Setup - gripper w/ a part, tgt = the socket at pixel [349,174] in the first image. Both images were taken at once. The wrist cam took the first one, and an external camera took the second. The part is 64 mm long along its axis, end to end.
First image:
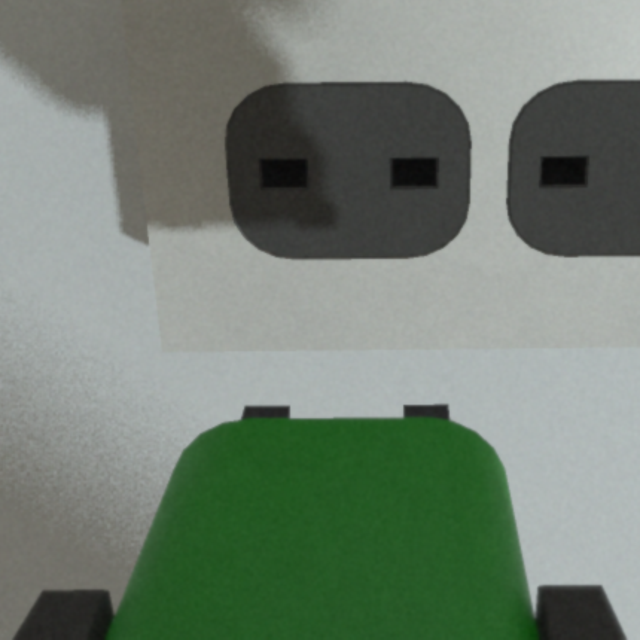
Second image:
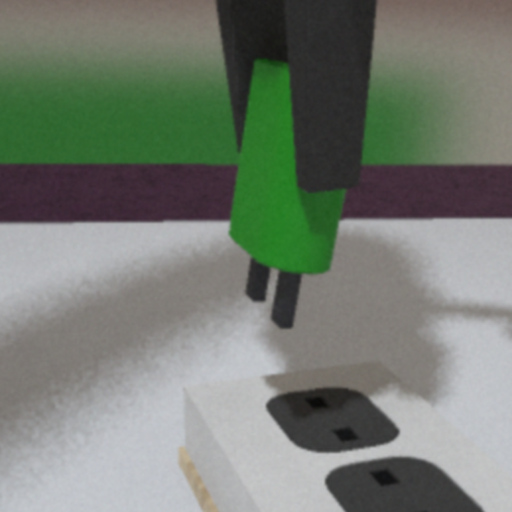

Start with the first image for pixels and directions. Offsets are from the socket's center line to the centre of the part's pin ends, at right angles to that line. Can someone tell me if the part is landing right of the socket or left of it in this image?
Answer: It's landing right of it.
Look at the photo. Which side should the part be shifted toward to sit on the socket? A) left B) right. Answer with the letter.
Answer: A
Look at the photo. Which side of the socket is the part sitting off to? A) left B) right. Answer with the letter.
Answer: B
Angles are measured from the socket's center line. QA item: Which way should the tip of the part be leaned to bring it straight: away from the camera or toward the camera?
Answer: The tip should be leaned 9° toward the camera.
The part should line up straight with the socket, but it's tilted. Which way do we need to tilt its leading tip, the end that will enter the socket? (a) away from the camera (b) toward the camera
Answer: b
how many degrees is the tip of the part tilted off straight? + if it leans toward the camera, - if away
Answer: -9°
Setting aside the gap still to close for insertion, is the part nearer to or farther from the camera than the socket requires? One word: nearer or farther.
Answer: farther
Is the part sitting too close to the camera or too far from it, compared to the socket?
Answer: Too far
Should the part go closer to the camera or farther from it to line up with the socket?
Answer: Closer
